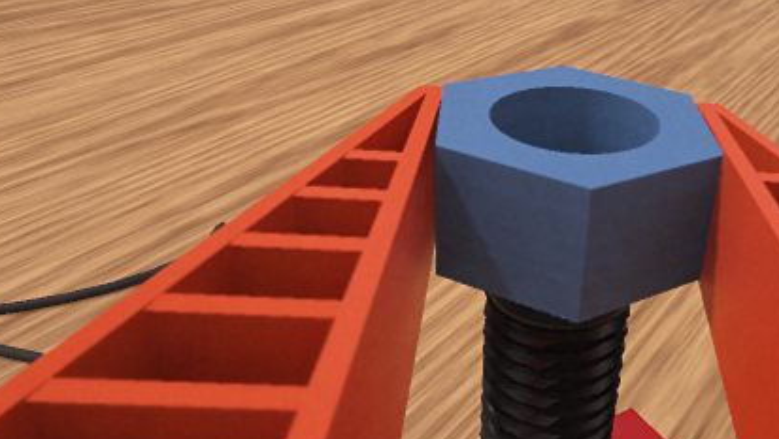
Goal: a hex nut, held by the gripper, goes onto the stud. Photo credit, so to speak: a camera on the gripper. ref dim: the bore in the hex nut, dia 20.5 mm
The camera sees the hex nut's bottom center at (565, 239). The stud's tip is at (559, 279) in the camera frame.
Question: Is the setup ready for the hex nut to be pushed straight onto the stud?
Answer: Yes. It's lined up and straight, so push it straight on.
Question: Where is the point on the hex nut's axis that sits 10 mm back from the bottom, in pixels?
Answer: (570, 169)
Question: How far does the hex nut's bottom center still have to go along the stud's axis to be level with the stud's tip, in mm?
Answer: 6.3 mm
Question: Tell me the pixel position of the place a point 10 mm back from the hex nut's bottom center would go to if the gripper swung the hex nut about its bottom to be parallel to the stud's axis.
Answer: (571, 169)
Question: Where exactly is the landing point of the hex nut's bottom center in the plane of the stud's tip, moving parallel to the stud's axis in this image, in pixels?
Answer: (561, 279)
